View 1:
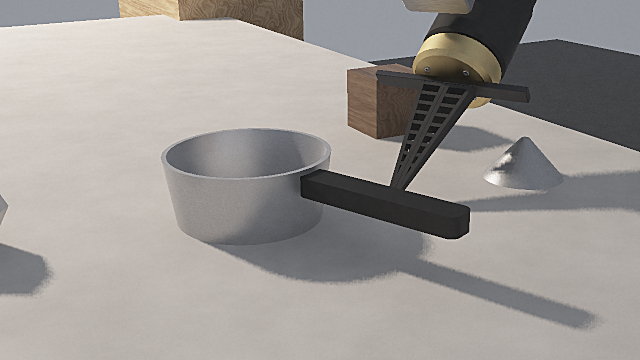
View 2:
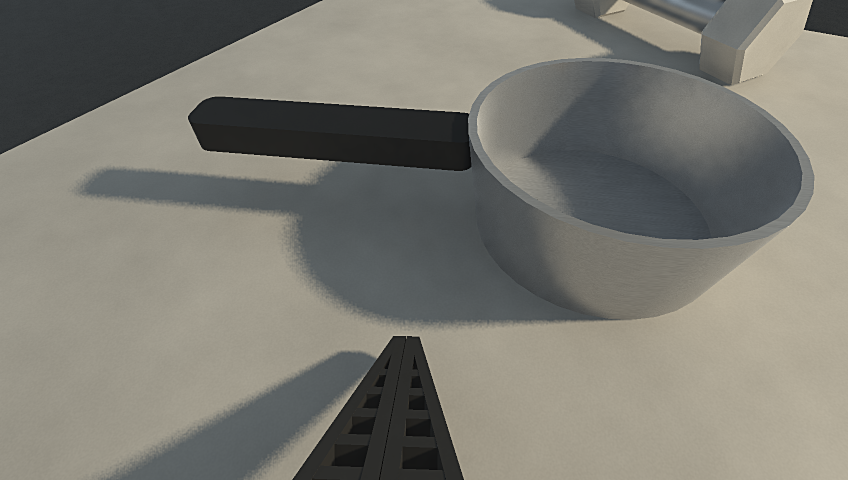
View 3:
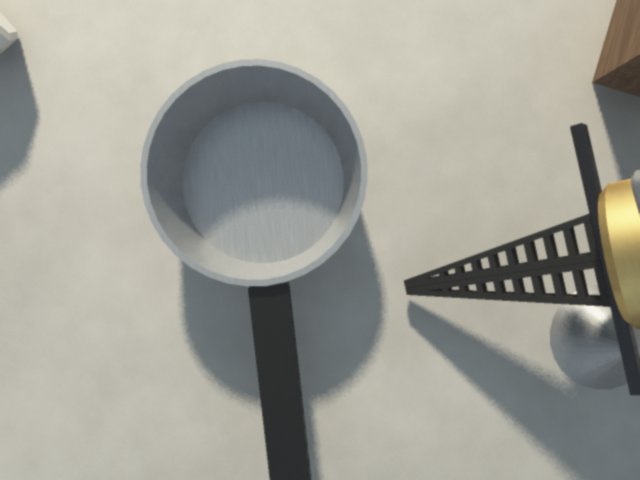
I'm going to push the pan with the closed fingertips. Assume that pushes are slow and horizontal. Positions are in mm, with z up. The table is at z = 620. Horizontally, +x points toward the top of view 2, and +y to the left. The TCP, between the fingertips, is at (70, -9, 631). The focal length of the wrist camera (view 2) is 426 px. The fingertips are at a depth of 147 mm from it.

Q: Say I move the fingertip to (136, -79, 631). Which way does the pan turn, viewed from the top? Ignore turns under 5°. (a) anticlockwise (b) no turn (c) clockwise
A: b

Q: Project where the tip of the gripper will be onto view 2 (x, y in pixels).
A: (565, 208)
